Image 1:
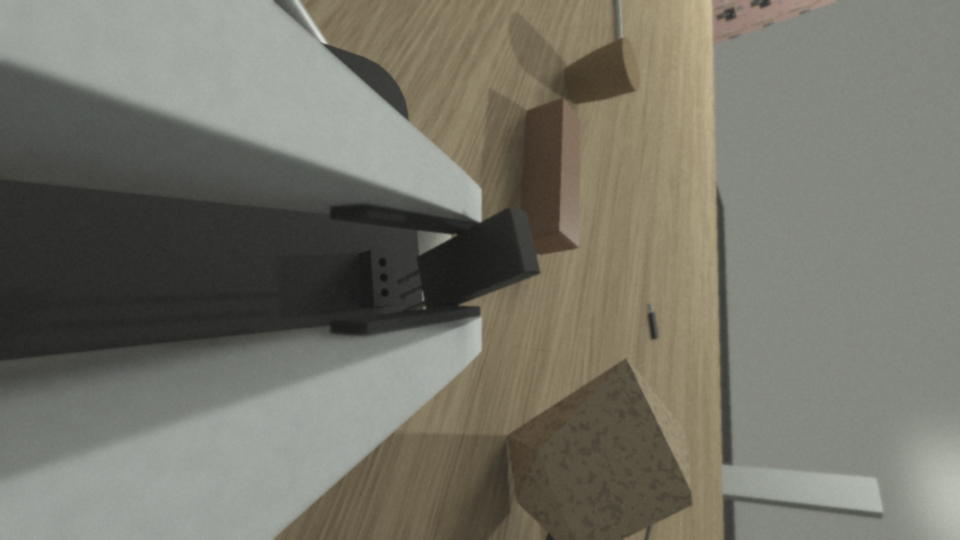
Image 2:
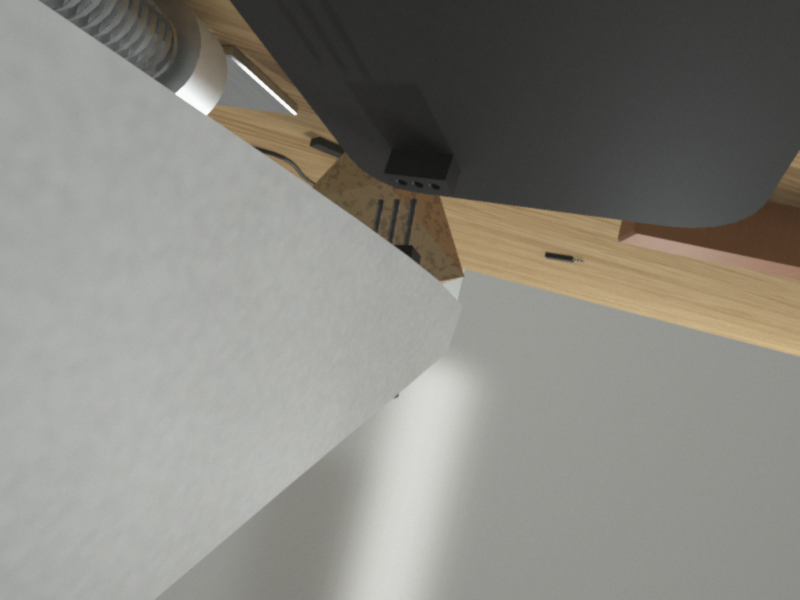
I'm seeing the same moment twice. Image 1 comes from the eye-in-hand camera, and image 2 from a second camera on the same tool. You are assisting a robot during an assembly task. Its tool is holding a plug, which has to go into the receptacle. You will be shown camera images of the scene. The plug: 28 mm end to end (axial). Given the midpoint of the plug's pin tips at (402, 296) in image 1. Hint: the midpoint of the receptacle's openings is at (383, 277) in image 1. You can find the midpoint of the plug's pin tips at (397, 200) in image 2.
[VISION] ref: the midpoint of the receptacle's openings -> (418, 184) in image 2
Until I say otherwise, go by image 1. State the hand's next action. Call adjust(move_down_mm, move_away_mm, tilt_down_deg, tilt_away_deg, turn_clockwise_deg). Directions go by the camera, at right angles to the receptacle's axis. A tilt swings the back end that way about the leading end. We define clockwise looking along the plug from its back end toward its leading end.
adjust(-3.7, -1.6, 9, -1, 0)
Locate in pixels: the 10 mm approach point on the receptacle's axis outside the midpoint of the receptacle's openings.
(419, 269)
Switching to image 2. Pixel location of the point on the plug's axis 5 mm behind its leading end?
(391, 231)
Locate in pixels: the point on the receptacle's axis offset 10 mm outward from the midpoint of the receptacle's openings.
(395, 250)
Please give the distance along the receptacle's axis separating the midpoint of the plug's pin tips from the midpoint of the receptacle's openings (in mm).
1.8 mm
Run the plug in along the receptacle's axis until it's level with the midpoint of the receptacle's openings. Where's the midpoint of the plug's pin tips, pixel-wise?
(401, 189)
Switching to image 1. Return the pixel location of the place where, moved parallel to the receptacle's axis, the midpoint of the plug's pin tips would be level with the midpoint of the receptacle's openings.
(396, 297)
